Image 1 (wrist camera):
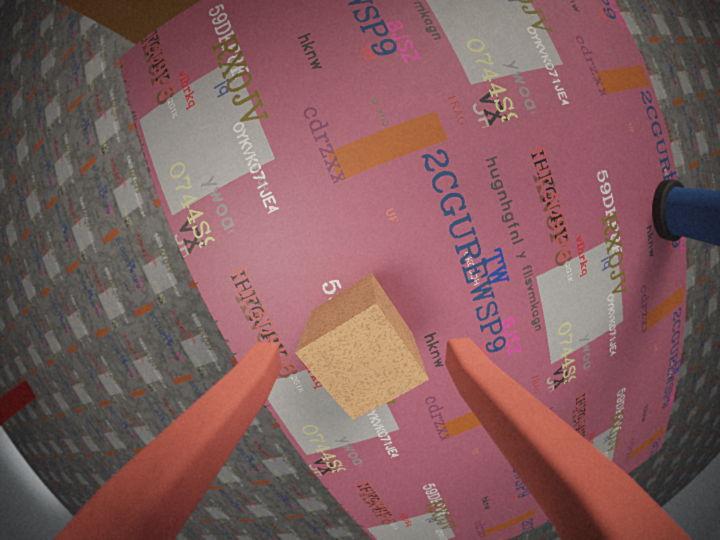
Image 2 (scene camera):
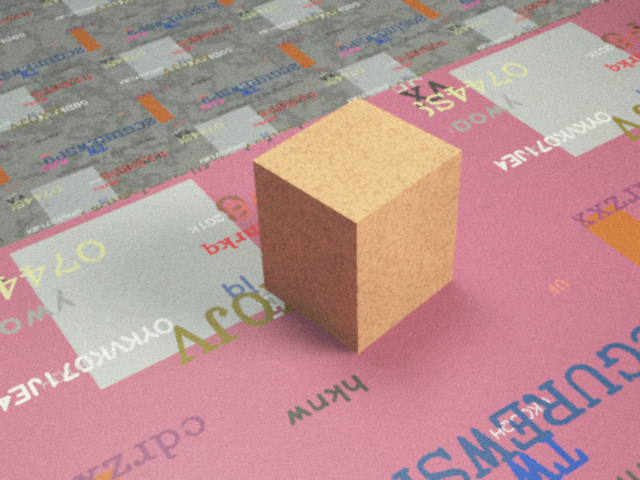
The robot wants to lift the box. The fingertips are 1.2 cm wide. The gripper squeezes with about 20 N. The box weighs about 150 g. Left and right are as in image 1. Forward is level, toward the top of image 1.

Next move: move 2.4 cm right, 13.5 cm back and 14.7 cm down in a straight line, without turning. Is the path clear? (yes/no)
no
